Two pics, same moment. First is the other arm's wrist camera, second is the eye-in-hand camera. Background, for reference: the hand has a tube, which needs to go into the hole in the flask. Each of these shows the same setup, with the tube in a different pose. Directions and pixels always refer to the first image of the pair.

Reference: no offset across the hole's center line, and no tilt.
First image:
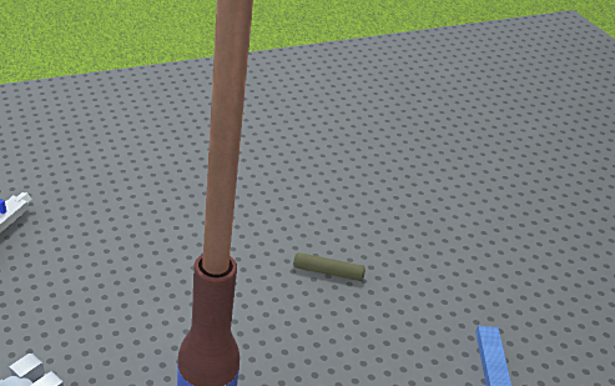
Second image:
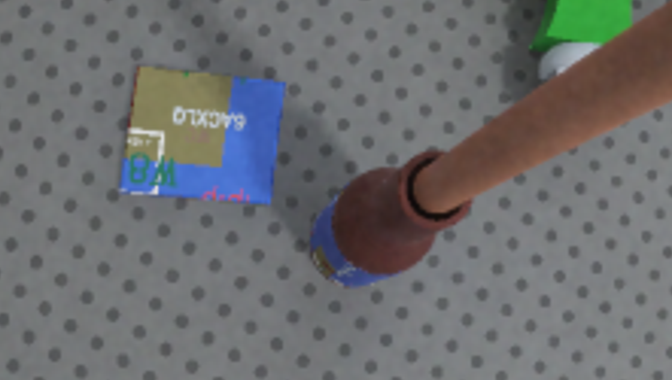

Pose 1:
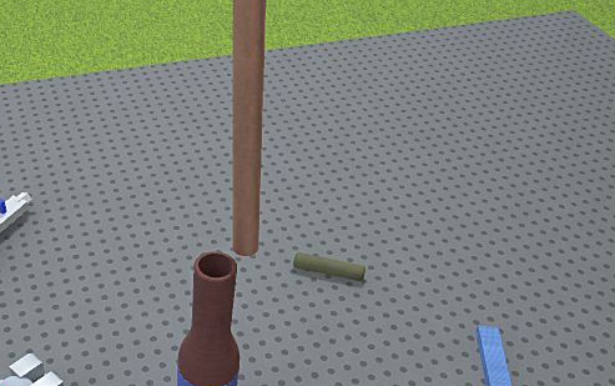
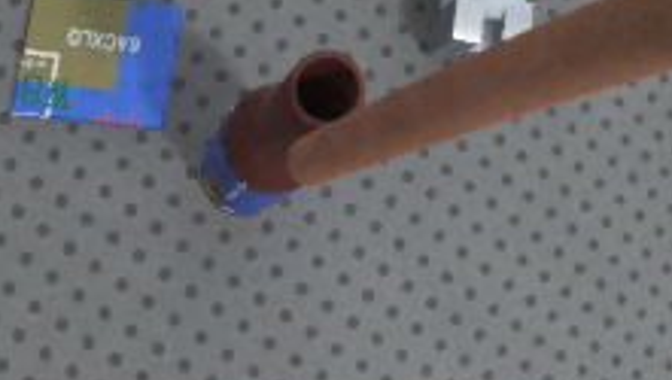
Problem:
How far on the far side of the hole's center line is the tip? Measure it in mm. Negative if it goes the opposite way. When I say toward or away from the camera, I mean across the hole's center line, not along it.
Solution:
9.2
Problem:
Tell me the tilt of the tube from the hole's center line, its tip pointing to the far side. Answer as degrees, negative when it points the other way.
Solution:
-4
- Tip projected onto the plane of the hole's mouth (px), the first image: (245, 249)
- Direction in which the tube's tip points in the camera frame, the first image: [0.04, 0.72, 0.69]

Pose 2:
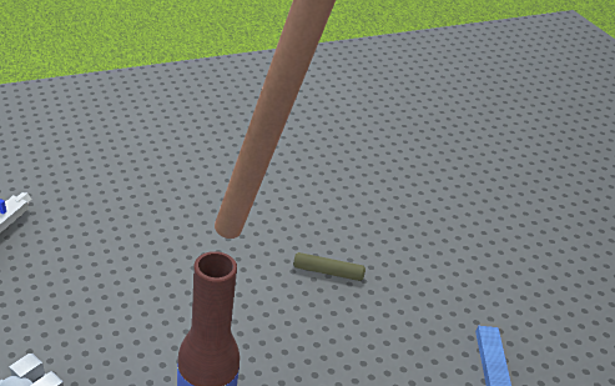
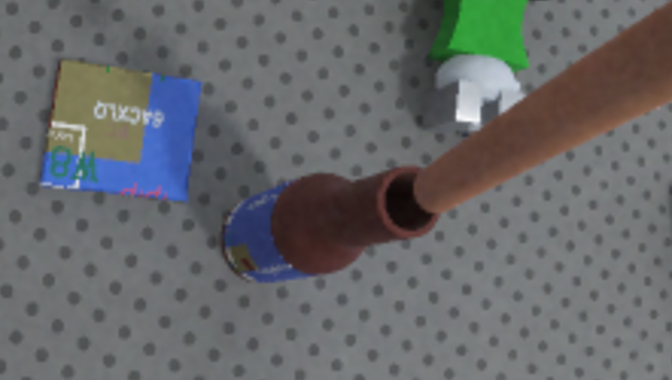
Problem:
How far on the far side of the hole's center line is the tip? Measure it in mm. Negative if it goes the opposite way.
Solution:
-2.3
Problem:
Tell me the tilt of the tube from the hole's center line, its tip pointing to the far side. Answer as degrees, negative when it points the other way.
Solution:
9
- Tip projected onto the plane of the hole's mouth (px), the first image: (224, 270)
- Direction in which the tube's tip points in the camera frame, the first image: [-0.19, 0.52, 0.83]

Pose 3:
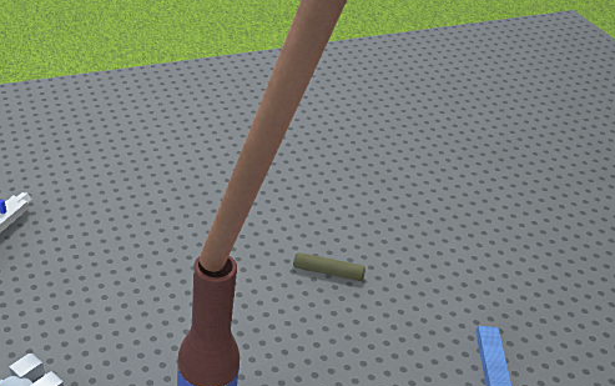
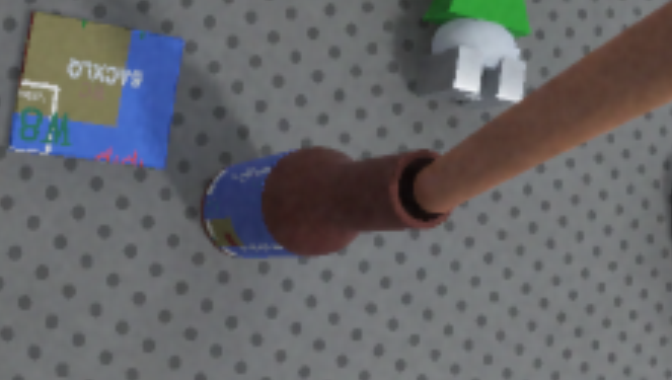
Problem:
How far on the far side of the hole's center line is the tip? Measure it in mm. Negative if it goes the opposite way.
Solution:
0.9
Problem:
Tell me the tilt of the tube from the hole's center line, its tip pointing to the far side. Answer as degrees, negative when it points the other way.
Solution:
14
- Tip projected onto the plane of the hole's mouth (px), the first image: (212, 263)
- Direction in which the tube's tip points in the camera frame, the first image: [-0.19, 0.45, 0.87]
